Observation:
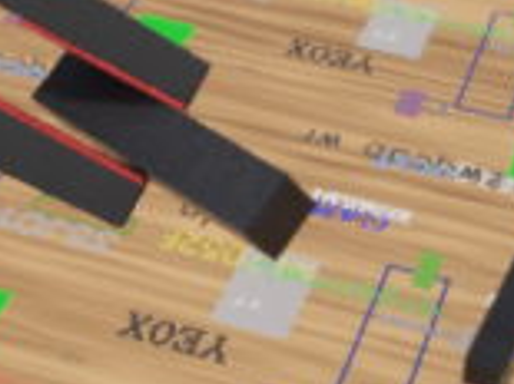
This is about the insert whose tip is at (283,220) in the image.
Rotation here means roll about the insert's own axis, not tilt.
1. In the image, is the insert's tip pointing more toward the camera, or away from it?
Toward
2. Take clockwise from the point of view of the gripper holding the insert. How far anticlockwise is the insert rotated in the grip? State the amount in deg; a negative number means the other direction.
+12.2
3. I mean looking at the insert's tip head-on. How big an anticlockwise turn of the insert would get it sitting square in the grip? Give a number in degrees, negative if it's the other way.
+12.2
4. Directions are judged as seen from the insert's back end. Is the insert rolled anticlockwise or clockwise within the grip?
Anticlockwise
